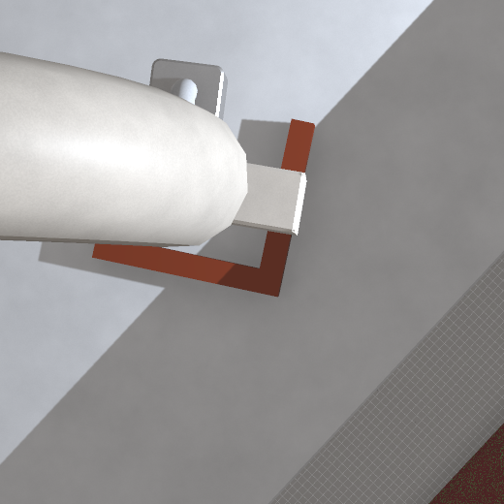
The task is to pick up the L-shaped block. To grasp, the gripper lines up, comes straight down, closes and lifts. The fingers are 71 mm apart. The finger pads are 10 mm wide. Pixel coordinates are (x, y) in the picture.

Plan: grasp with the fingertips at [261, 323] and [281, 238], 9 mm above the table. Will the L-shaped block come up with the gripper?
No
